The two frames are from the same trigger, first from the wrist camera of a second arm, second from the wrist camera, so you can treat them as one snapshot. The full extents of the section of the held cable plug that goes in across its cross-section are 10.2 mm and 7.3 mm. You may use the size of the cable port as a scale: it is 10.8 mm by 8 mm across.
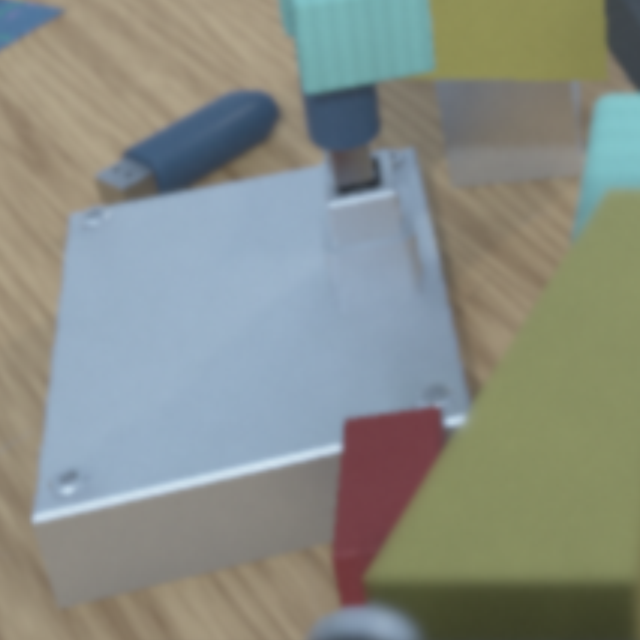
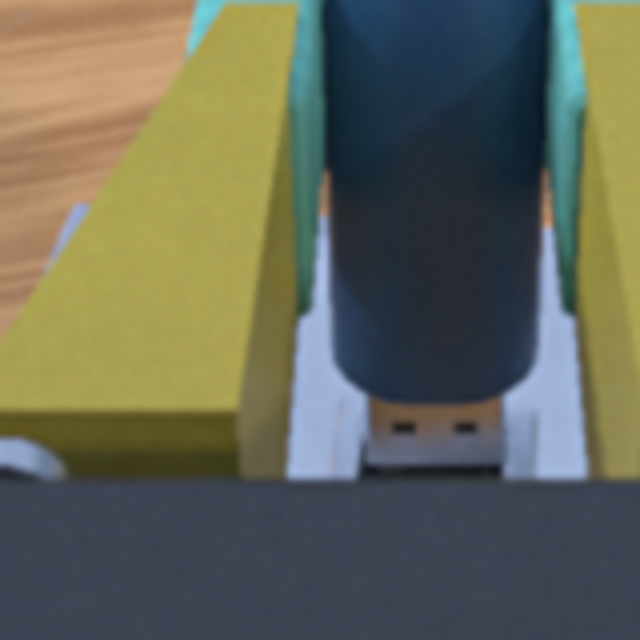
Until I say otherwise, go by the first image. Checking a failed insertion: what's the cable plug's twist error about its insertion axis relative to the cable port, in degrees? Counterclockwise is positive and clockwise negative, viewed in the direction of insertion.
5°

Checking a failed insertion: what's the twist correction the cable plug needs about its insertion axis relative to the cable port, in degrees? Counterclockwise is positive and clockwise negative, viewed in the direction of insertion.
-5°

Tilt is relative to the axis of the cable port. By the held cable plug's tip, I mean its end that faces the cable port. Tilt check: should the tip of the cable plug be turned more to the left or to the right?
right

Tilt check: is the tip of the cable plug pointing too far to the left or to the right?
left

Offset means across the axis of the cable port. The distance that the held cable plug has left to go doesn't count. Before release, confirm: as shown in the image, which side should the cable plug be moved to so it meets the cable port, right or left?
Right

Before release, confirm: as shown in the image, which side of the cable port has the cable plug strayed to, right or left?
Left

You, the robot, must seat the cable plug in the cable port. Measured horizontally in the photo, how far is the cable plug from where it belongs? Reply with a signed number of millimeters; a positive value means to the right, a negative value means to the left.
-1 mm
